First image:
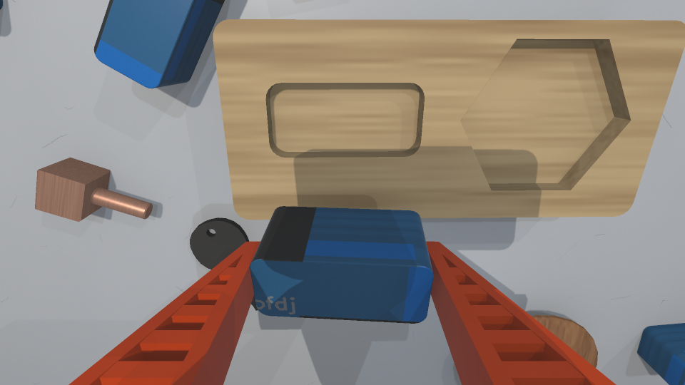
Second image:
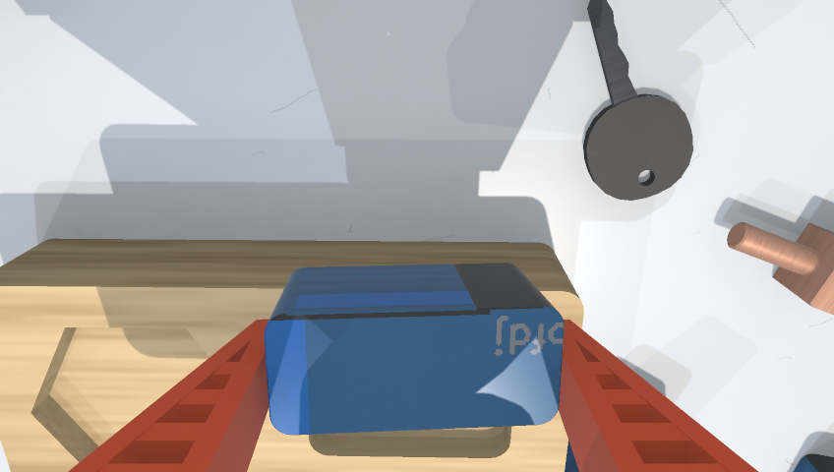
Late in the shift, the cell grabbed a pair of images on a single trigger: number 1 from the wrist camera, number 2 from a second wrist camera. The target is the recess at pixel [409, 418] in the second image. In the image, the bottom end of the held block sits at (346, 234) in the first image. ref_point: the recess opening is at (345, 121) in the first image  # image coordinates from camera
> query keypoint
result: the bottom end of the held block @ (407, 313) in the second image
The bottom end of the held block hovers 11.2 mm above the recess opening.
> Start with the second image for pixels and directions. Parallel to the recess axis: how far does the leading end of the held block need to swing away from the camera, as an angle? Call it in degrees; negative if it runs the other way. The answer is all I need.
-8

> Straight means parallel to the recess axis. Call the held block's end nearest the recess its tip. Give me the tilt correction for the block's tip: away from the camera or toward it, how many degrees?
Toward the camera, 8°

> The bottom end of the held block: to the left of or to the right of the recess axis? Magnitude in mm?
left, 2 mm

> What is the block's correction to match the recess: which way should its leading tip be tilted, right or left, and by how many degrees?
Right, 5 degrees

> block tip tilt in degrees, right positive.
-5

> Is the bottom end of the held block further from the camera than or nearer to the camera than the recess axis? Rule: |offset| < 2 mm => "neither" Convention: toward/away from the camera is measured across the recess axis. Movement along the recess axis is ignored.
nearer
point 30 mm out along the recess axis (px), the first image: (349, 143)
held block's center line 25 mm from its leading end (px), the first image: (340, 292)
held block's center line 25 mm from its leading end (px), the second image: (416, 370)
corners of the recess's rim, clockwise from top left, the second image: (303, 375), (515, 378), (509, 458), (310, 455)
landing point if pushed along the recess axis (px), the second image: (408, 288)
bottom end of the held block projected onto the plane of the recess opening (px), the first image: (345, 219)
